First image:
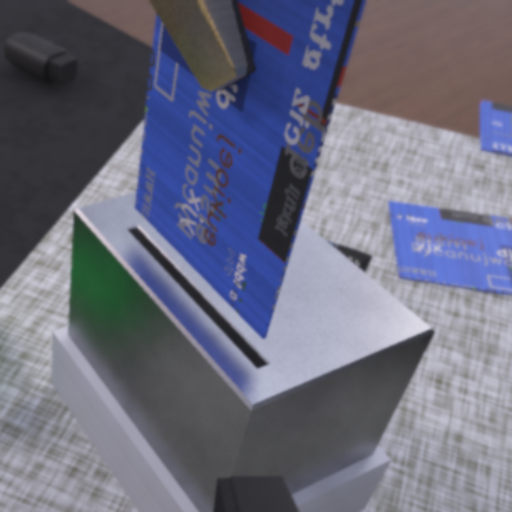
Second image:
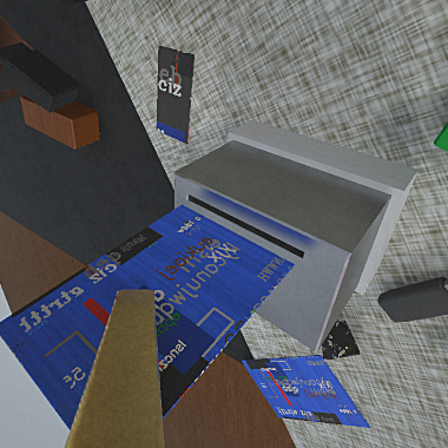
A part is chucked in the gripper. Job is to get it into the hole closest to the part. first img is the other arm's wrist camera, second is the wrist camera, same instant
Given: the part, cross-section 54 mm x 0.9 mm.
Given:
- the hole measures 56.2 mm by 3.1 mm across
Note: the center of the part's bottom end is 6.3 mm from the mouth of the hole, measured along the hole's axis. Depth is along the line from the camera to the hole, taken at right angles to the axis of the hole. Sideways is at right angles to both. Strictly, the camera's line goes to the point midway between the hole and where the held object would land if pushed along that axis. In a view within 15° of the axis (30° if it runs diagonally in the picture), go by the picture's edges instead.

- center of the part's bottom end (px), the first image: (194, 268)
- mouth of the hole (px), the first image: (192, 290)
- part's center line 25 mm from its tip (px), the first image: (211, 179)
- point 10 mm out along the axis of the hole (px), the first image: (198, 258)
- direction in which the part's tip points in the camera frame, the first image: [-0.04, 0.71, 0.70]
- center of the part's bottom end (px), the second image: (232, 231)
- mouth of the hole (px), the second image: (238, 223)
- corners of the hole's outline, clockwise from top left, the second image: (187, 194), (303, 252), (302, 258), (187, 200)
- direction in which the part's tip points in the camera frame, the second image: [0.68, -0.36, 0.64]
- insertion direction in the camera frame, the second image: [0.68, -0.36, 0.64]
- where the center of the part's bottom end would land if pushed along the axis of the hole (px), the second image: (240, 224)
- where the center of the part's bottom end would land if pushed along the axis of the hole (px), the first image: (190, 287)
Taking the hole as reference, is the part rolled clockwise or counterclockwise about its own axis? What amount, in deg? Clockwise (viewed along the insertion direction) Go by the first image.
0°
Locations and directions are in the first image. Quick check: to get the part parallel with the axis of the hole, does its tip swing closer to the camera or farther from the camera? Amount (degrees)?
0°
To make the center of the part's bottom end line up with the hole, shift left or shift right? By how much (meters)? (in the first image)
0.0005 m right
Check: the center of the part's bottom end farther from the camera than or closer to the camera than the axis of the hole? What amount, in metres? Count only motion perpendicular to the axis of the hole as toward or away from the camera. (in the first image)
0.0008 m farther
